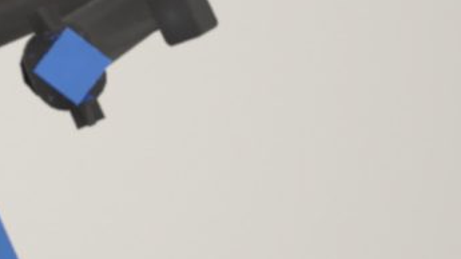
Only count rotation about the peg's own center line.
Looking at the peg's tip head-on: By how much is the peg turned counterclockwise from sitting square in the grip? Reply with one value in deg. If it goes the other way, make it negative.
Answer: 29
